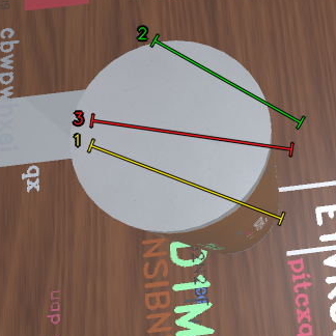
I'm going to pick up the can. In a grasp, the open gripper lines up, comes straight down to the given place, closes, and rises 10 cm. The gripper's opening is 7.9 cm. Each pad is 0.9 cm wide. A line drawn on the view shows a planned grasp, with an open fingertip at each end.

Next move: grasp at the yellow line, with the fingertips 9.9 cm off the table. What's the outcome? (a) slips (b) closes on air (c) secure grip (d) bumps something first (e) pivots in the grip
c
